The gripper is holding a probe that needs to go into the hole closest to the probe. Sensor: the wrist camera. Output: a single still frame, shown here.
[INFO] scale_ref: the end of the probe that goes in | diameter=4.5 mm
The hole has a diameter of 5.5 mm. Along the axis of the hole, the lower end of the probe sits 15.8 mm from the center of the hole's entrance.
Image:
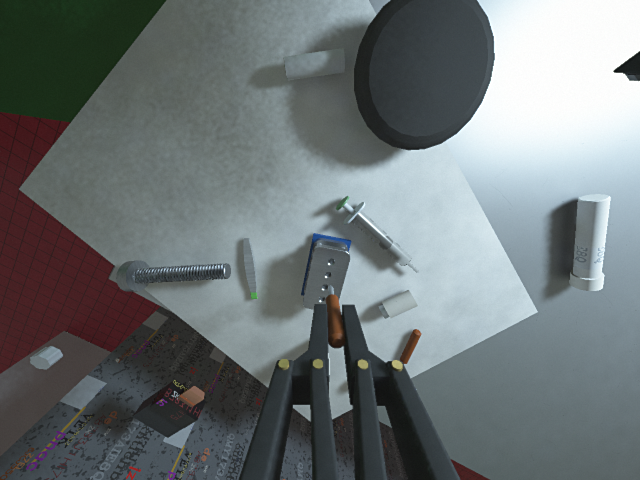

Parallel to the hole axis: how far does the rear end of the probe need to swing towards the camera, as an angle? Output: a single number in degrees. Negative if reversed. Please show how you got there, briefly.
Tip at [330, 285]
50 mm back along its center line: [334, 317]
If it were straight, that would be at [334, 325]
The difference has a component of 8.3 px nearer to the camera
At about 1.23 px/mm, that's 8.3 / 1.23 = 6.7 mm
Its rear end leans asin(6.7 / 50) = 8° that way, so its tip points further from the camera
Final answer: -8
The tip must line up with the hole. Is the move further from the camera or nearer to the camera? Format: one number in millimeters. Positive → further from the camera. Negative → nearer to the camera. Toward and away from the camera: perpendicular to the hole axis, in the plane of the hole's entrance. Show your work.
Tip at [330, 285], hole at [328, 274]
Gap along the axis ≈ 15.8 mm
Pushed straight in, it lands at [329, 276]
Its miss has a component of 1.3 px further from the camera
Scale that way ≈ 0.94 px/mm
Offset = 1.3 / 0.94 = 1.4 mm
Final answer: -1.4
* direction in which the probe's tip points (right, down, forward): [0.00, -0.22, 0.98]
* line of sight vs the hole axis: 29 degrees
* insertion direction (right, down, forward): [-0.01, -0.35, 0.94]
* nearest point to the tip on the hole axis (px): [328, 283]
